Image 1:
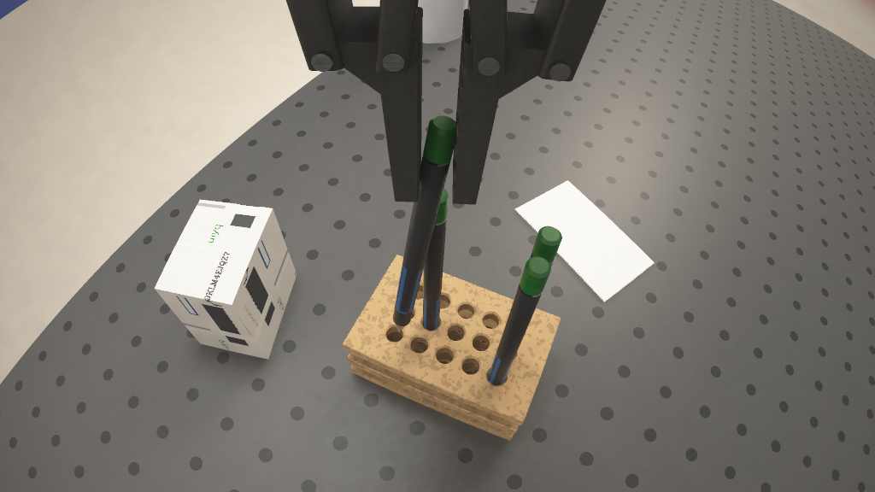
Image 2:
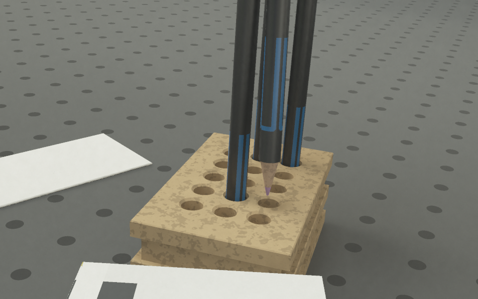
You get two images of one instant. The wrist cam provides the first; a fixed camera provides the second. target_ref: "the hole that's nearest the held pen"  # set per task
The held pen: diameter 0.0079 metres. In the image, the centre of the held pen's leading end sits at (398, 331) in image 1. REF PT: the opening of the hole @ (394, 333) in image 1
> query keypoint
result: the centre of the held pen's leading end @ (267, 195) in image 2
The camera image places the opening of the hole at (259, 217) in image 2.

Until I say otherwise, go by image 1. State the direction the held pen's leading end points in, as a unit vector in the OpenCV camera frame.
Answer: [-0.16, 0.58, 0.80]

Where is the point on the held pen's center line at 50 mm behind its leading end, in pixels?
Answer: (411, 273)

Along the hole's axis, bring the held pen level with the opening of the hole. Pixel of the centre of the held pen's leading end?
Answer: (399, 338)

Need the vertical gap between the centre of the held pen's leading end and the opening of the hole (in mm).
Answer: 8 mm

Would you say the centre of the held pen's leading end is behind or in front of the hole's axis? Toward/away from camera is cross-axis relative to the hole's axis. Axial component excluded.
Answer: In front

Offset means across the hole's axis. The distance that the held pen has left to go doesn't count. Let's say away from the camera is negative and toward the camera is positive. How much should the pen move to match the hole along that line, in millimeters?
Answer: -3 mm

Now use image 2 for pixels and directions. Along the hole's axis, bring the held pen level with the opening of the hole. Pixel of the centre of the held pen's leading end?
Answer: (265, 214)

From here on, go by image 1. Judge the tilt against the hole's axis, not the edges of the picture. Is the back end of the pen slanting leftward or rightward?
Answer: It slants rightward.

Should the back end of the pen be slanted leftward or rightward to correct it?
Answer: It should be slanted leftward.

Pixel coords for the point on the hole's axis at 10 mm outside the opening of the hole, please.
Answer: (393, 324)

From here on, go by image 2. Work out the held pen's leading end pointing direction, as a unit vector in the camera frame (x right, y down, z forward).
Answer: [-0.04, 0.96, 0.28]

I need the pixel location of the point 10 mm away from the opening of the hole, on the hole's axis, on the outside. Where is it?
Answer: (261, 193)

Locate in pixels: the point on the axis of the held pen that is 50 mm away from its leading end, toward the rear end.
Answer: (275, 58)

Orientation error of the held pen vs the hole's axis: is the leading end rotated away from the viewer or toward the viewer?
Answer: Toward

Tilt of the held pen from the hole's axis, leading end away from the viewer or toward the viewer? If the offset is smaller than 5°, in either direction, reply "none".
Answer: Toward
